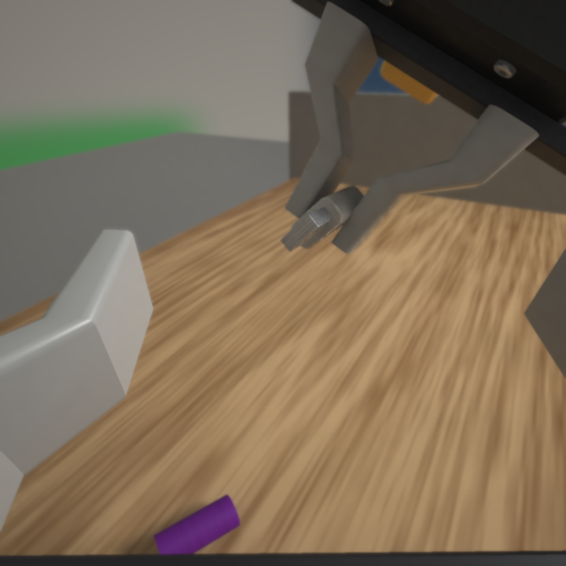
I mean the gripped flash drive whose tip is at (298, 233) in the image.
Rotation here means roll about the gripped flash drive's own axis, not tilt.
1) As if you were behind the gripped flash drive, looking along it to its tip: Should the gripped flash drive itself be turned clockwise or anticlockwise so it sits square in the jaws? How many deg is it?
16 deg clockwise
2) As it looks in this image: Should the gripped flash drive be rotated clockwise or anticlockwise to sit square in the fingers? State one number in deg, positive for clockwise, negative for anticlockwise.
-16
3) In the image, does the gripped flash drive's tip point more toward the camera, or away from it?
toward
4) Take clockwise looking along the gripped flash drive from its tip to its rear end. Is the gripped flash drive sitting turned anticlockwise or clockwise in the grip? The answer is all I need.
clockwise
